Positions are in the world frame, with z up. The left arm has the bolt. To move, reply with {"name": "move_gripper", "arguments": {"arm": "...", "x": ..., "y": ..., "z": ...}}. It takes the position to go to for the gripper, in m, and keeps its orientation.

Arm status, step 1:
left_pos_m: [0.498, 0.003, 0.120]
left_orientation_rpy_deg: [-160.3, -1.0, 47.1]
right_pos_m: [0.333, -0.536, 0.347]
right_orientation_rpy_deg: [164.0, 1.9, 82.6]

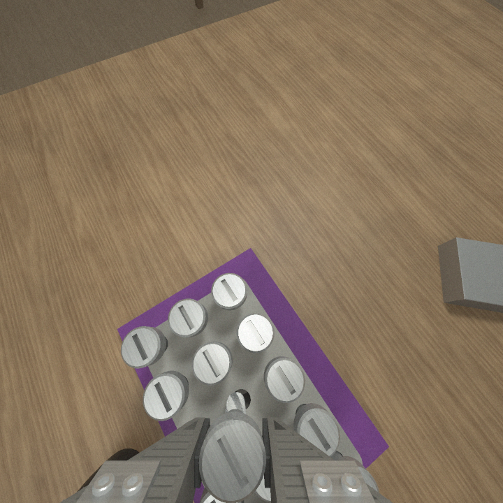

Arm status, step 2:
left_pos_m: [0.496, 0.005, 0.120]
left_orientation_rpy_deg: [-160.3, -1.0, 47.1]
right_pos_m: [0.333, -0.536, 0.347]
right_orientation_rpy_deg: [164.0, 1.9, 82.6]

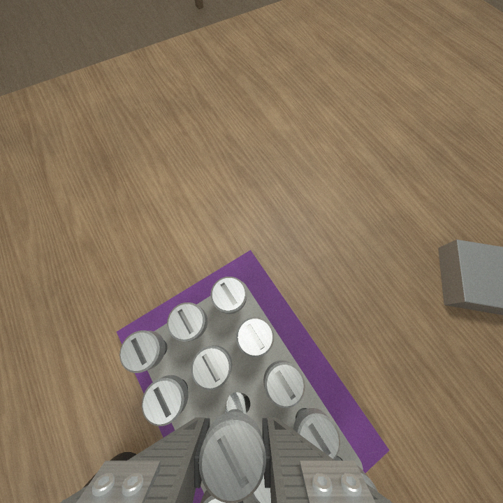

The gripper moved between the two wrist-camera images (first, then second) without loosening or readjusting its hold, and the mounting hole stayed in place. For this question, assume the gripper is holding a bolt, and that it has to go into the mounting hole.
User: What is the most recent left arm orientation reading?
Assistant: [-160.3, -1.0, 47.1]
